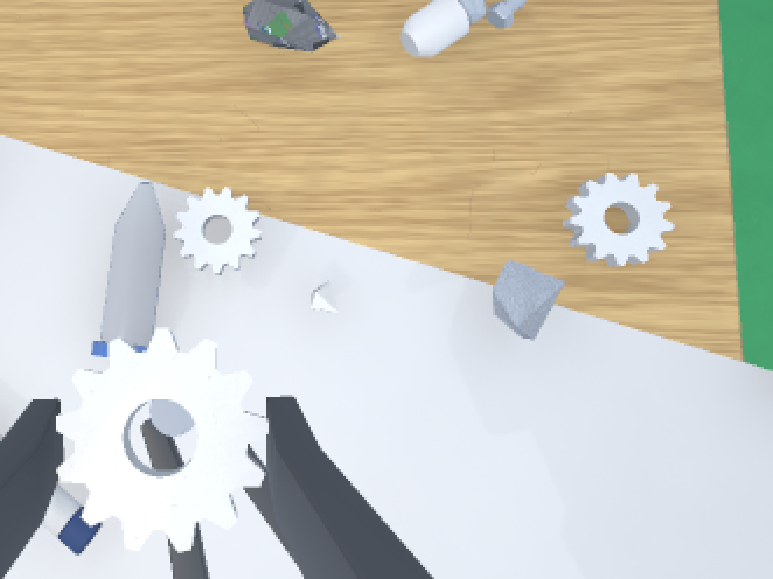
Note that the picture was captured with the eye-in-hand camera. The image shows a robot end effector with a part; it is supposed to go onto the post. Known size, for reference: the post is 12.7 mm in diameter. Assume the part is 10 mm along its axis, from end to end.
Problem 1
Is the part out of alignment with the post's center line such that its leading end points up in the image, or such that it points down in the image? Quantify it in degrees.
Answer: down, 2 deg
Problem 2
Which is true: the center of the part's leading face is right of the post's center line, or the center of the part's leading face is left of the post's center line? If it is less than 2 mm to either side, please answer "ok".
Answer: ok
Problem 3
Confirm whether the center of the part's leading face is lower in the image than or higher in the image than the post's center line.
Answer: lower
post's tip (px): (174, 410)
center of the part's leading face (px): (164, 434)
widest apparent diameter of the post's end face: 50 px
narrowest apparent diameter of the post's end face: 49 px
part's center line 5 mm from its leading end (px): (162, 435)
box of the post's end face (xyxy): [149, 385, 198, 436]
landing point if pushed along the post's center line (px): (171, 423)
